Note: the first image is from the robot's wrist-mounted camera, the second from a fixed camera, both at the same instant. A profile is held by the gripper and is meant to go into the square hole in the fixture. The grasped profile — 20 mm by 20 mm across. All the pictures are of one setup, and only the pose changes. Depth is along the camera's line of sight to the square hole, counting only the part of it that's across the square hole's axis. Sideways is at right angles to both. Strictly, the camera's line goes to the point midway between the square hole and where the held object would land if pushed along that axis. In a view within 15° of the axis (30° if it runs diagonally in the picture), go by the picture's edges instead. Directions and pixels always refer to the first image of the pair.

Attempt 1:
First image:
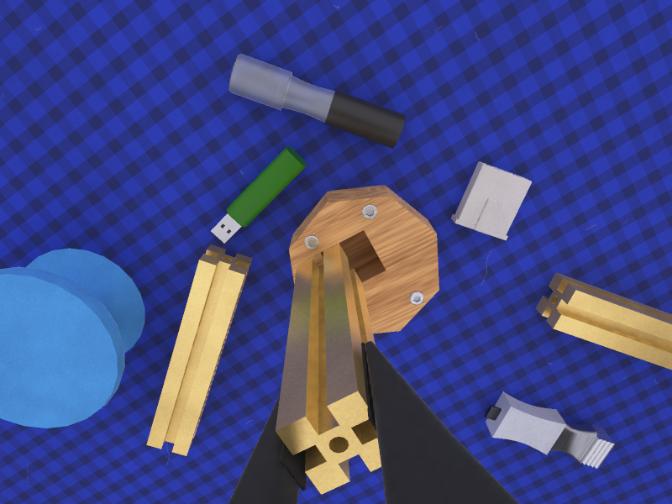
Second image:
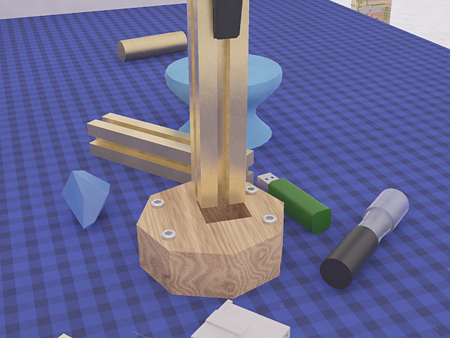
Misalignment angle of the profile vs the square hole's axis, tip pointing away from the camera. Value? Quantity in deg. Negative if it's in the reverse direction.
1
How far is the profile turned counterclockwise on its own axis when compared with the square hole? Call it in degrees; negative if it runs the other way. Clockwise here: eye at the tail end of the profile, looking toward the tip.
0
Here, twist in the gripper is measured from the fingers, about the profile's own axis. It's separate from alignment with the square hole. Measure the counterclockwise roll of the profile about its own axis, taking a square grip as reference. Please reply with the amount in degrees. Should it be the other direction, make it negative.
-1
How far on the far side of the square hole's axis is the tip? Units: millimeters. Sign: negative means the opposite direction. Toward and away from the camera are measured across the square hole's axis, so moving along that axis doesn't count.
4.7

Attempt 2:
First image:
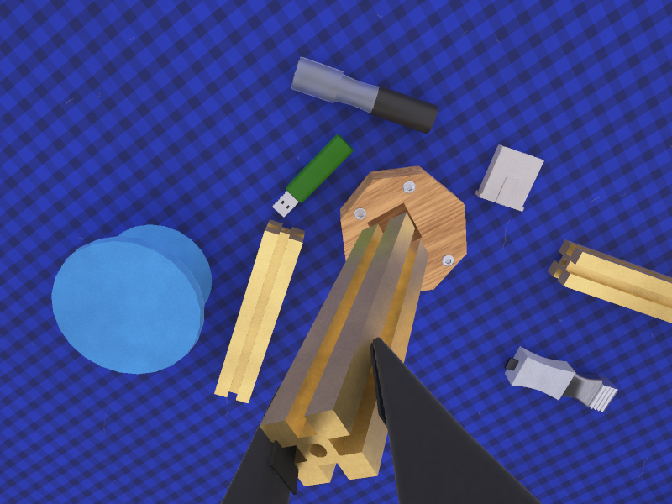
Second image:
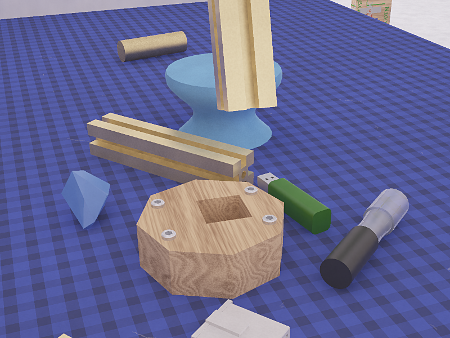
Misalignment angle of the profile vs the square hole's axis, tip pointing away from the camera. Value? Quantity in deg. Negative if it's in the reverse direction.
-3
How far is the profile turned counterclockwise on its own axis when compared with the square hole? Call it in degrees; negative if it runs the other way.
-1
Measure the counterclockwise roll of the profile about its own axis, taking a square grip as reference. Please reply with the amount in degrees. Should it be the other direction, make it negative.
-1
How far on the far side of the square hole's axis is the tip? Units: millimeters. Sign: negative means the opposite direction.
-10.4

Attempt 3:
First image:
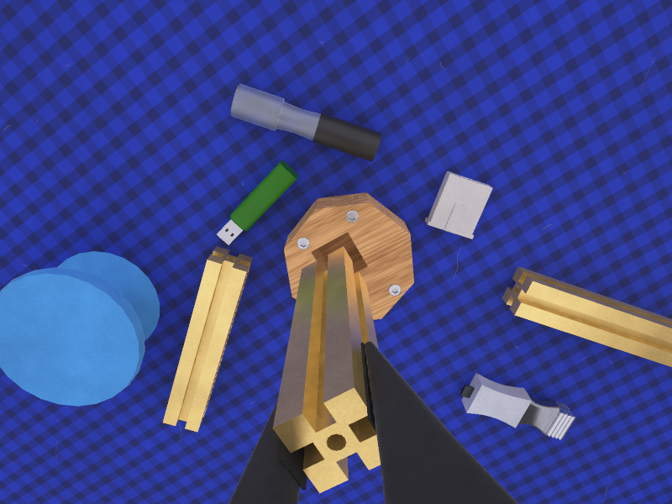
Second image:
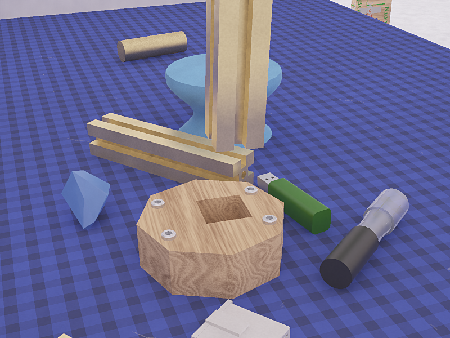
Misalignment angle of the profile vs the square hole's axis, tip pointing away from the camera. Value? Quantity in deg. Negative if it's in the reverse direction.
2
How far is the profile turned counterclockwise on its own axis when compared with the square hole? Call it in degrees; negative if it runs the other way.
0
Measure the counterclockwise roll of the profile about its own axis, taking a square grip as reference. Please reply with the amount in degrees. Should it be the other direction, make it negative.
0
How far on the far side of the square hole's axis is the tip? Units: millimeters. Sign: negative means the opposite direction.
-4.2

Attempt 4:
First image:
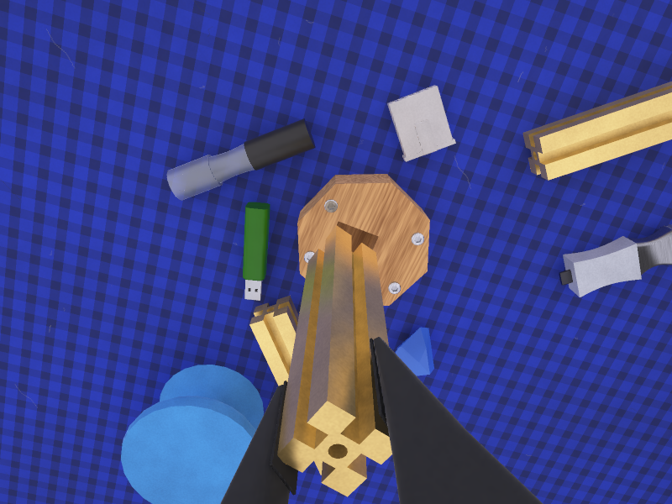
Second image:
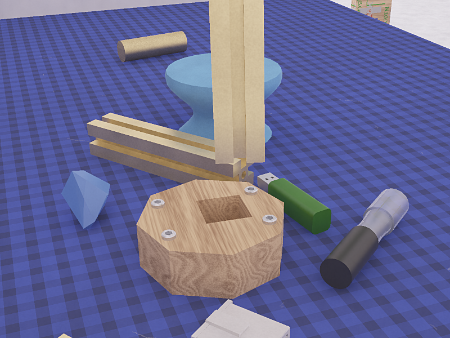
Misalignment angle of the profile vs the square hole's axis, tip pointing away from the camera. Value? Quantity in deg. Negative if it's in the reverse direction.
-4
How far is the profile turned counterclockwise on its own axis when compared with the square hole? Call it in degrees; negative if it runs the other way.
-14
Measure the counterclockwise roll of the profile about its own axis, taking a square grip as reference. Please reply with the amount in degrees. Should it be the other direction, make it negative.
24
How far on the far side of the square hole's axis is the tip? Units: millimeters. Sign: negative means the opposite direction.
-6.2

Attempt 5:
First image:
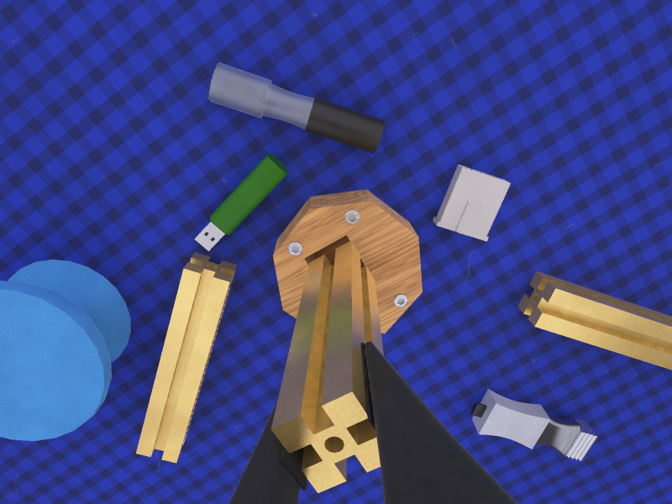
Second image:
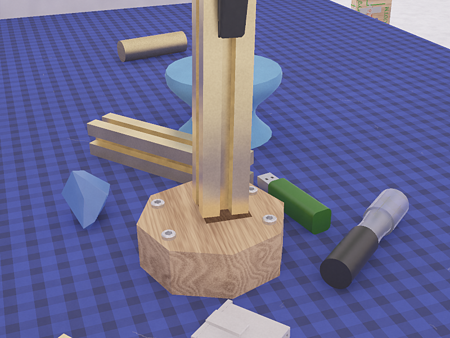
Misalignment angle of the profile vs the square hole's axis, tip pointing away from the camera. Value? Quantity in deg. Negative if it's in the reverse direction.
1
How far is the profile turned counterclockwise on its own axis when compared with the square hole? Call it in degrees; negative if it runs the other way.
0
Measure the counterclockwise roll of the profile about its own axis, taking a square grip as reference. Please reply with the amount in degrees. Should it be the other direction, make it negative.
0
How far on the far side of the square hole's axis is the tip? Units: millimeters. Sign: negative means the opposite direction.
1.3

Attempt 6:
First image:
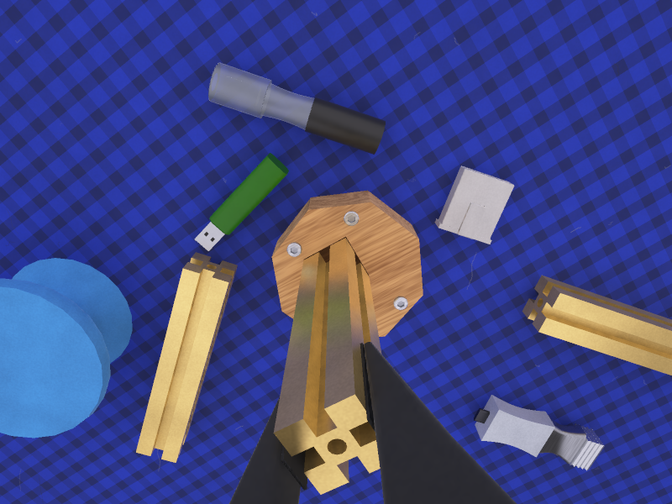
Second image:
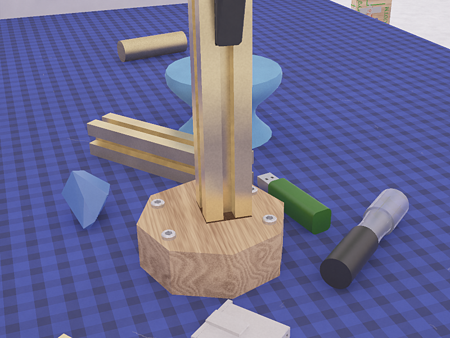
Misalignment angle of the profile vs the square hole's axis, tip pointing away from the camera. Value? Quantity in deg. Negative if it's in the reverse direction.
0
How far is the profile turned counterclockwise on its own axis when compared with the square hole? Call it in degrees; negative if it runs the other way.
0
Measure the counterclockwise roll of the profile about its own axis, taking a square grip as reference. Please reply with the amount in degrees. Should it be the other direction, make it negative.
0
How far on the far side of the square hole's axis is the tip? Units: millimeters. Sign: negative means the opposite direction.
0.0
